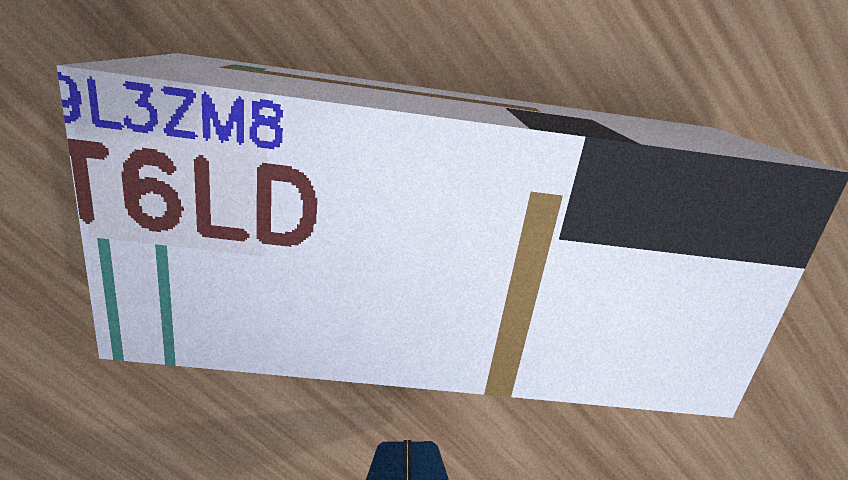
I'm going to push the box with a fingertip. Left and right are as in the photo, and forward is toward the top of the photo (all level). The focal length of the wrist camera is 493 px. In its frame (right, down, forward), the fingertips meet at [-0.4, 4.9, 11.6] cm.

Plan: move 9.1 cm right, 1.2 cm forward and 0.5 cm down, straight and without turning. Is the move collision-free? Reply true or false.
true
